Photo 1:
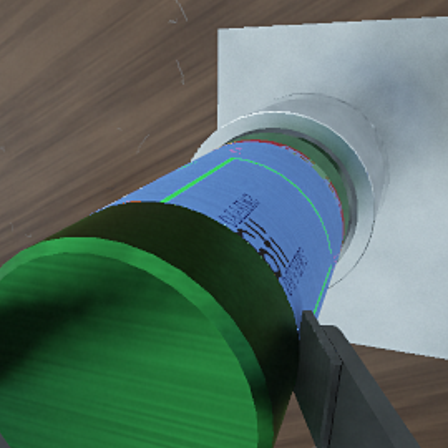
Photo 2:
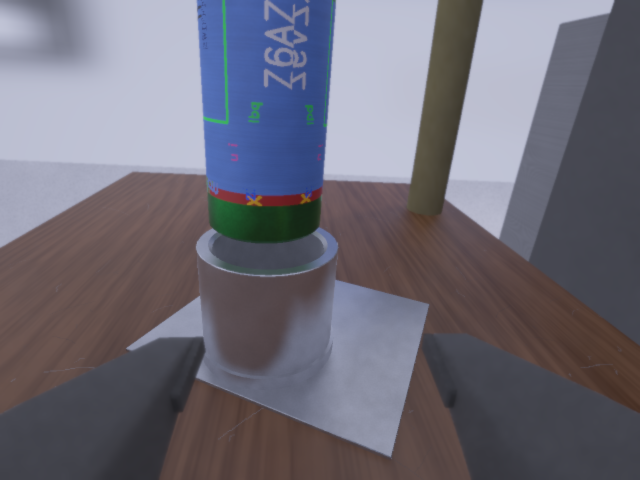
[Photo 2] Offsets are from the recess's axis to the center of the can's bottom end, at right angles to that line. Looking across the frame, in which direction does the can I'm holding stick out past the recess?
To the left.

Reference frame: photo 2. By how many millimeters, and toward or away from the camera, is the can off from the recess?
1.9 mm away from the camera.
